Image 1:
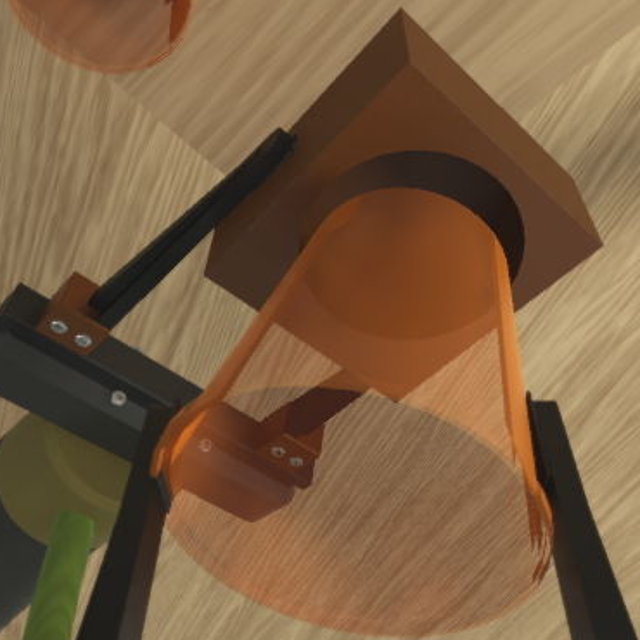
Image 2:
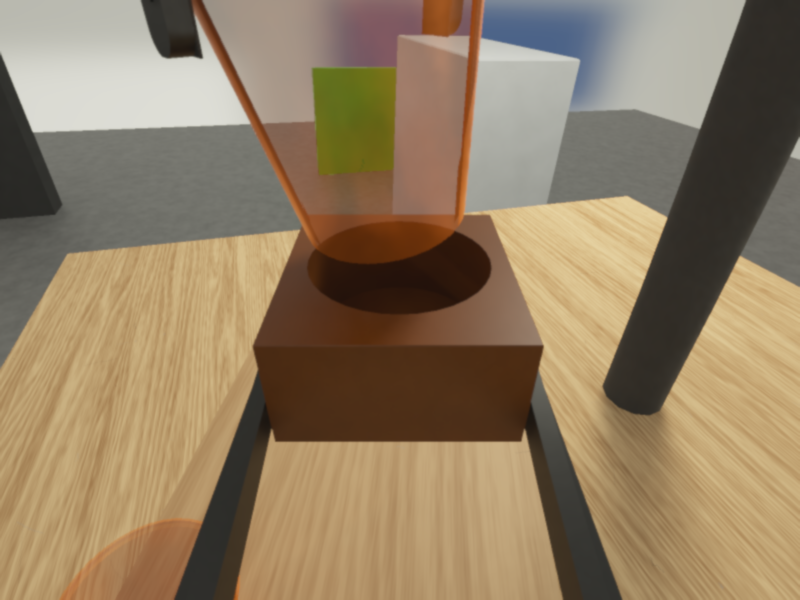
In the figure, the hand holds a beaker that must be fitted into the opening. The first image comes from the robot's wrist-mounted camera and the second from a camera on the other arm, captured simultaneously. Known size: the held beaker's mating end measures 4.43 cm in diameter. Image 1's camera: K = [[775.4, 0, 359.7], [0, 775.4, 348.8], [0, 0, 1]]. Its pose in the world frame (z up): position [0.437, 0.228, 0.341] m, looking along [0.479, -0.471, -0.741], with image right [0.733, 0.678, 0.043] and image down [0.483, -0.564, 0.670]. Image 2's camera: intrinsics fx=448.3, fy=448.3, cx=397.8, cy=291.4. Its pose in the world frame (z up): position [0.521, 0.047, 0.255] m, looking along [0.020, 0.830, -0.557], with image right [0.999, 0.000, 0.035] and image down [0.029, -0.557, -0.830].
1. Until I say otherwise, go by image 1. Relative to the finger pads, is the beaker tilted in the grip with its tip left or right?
Right

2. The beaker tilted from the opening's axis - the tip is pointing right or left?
Right

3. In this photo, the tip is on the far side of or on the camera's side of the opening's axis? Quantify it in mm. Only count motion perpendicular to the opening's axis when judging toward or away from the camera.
Camera's side, 3.9 mm

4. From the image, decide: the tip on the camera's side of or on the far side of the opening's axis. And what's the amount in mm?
Camera's side, 3.9 mm
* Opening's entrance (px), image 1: (411, 254)
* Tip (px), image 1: (406, 276)
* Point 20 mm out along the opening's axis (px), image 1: (417, 305)
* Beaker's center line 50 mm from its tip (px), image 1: (365, 443)
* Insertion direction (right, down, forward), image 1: [-0.02, -0.65, 0.76]
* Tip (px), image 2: (384, 213)
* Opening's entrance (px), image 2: (399, 260)
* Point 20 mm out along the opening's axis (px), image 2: (399, 195)
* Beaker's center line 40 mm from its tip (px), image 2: (355, 58)
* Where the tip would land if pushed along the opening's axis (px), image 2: (385, 257)
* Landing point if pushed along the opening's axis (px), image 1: (403, 241)
